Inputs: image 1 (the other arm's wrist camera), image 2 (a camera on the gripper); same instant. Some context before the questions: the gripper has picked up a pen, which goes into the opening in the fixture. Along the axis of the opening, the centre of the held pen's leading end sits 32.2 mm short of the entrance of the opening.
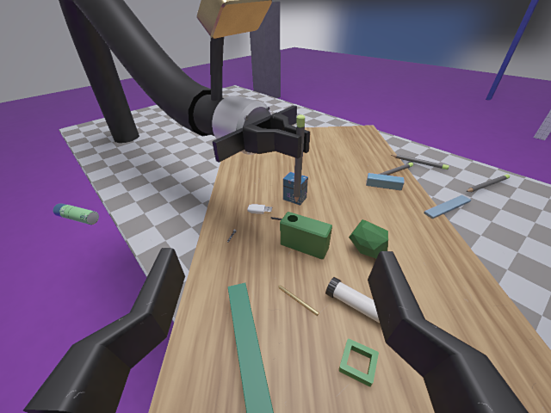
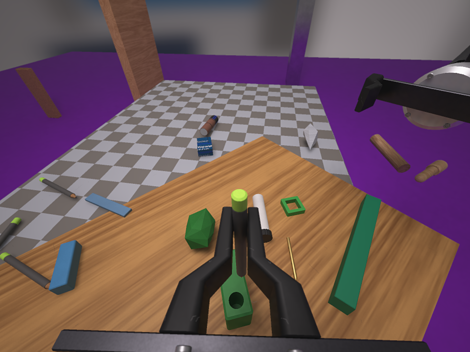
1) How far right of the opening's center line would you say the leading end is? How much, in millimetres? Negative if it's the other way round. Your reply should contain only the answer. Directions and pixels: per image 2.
4.7
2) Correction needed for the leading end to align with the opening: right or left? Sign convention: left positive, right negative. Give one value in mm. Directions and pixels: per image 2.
4.7
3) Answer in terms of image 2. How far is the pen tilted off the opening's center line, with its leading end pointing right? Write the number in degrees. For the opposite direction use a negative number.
1
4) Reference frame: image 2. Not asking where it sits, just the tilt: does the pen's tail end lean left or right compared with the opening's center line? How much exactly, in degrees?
1° left
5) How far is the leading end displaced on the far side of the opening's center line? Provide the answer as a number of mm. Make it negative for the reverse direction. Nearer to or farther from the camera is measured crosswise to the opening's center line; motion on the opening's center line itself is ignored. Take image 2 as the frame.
8.2
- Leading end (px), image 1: (296, 203)
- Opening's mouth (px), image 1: (292, 218)
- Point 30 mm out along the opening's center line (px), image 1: (293, 199)
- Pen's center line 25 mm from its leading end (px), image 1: (297, 185)
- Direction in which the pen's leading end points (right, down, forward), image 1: [0.02, 0.79, 0.62]
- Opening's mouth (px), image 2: (236, 300)
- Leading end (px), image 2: (241, 277)
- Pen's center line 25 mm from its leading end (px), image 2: (241, 263)
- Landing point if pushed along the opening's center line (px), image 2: (241, 290)
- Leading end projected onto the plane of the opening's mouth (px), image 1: (295, 223)
